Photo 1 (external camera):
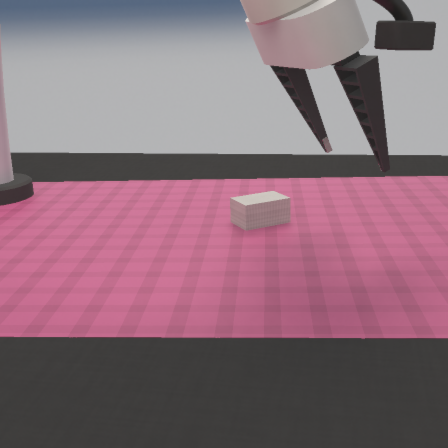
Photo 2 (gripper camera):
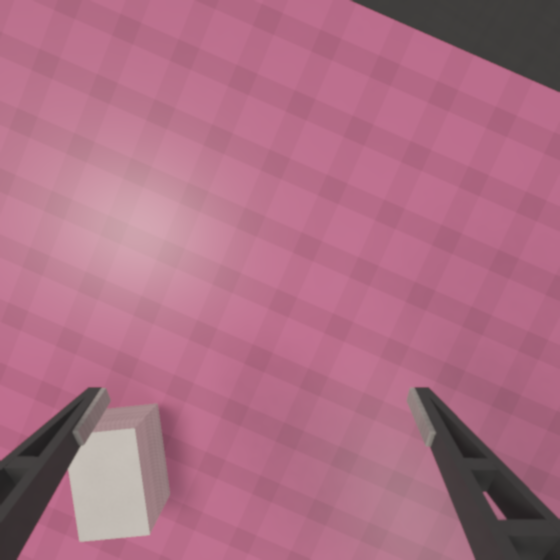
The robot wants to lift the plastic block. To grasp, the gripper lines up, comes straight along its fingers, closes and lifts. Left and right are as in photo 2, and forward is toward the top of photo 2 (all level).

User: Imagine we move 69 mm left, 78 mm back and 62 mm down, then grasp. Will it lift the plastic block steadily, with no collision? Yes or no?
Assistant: Yes

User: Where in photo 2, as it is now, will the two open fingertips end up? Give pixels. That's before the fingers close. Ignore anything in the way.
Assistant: (46, 493) and (217, 494)

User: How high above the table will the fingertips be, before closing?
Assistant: 8 mm
